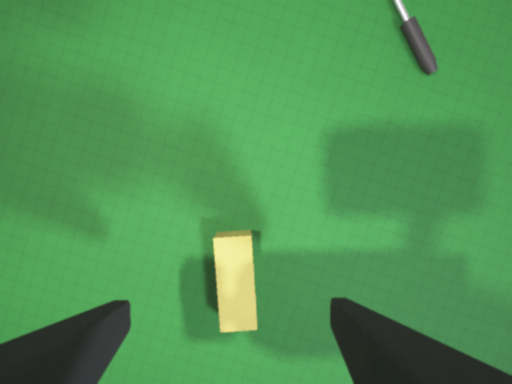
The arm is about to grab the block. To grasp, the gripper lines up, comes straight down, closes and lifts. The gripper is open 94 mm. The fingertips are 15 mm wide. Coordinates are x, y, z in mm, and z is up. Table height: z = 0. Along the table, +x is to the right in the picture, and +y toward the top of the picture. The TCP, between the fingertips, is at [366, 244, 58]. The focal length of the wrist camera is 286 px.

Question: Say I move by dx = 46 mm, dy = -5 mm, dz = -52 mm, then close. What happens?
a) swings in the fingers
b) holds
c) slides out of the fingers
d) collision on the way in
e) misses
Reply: d

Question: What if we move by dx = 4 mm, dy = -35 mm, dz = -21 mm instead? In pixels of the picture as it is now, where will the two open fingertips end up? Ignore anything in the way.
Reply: [156, 356] and [326, 354]

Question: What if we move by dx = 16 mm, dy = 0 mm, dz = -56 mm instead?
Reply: [190, 273] and [331, 272]

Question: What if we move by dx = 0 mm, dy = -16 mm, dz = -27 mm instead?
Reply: [151, 318] and [316, 316]

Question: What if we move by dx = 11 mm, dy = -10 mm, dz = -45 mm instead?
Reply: [179, 294] and [328, 292]

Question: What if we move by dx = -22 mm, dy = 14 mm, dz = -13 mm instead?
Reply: [96, 276] and [280, 274]

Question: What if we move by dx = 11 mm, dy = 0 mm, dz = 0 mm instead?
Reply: [154, 314] and [353, 312]
